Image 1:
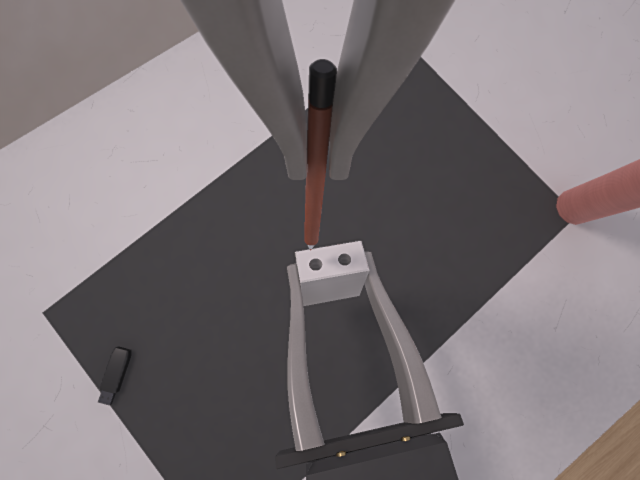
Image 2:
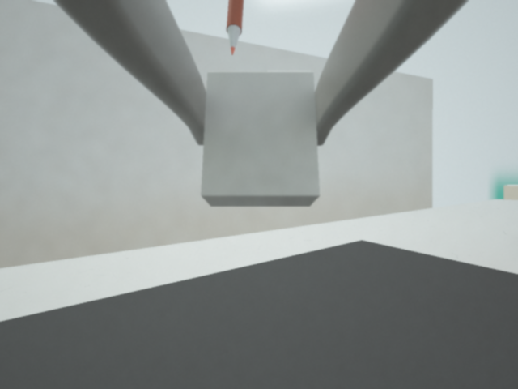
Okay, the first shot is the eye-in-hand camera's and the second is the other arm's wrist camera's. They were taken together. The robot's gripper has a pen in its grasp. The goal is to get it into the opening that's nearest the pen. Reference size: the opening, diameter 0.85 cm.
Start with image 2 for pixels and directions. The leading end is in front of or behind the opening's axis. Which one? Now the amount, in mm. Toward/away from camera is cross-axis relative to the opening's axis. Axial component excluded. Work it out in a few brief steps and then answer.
Image 2: leading end at (232, 54), opening at (236, 84)
Image 1: leading end at (310, 249), opening at (315, 264)
Let g be the gap along the axis, d the offset away from image 2's camera, and s the offset to the right in image 2
s ≈ -2.4 mm
In image 2 it looks 13.2 mm out along the axis: 0.81 g - 0.58 d - 0.01 s = 13.2
In image 1 it looks 8.6 mm out along the axis: 0.38 g + 0.88 d + 0.28 s = 8.6
Solving: g = 18.2 mm, d = 2.7 mm
Final answer: Behind, 2.7 mm
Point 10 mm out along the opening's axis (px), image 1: (315, 258)
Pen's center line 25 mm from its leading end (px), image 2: (235, 11)
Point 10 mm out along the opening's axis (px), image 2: (237, 65)
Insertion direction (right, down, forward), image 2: [0.00, 0.97, -0.23]
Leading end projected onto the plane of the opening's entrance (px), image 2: (231, 87)
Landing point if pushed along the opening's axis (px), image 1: (310, 261)
